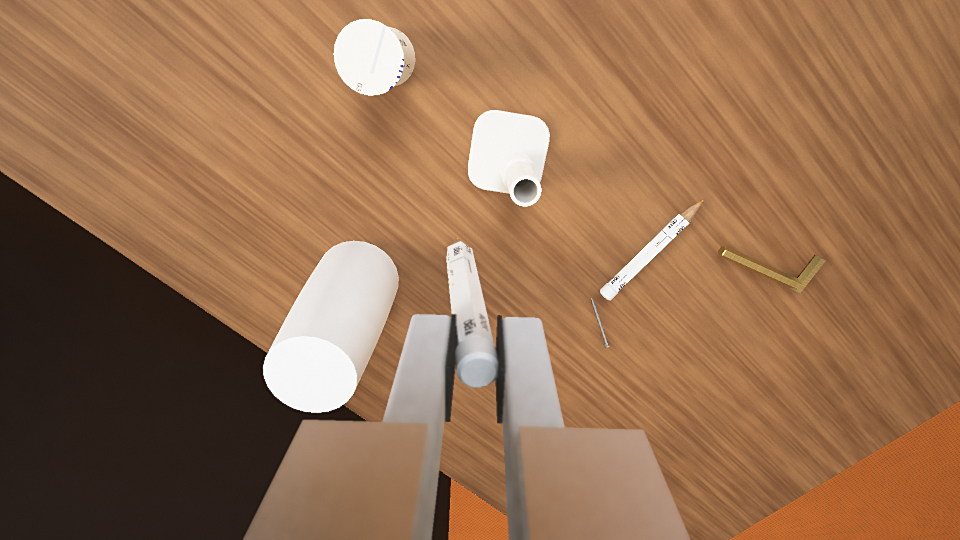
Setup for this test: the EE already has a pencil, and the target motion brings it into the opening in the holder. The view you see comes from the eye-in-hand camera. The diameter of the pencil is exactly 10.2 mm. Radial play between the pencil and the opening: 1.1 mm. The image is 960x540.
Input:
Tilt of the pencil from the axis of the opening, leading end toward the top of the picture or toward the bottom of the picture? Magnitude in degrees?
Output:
up, 1°

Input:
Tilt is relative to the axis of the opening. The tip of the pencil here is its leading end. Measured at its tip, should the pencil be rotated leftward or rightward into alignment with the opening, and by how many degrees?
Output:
Rightward, 5°

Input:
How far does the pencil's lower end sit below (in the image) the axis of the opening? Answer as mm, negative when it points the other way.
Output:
1.8

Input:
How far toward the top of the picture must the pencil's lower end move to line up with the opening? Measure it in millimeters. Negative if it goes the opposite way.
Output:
1.8

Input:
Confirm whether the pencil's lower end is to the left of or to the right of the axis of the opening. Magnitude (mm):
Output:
left, 33.7 mm

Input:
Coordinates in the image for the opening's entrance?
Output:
(525, 191)

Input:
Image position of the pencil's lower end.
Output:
(456, 238)

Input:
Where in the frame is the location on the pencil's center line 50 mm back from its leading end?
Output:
(466, 298)

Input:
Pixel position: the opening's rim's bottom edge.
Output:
(525, 202)

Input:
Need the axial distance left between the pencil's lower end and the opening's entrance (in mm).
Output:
65.6 mm

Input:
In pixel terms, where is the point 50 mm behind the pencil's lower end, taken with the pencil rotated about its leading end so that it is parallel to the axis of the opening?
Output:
(452, 296)

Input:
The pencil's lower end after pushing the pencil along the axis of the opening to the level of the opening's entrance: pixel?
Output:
(459, 194)

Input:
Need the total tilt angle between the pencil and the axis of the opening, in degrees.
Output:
5°
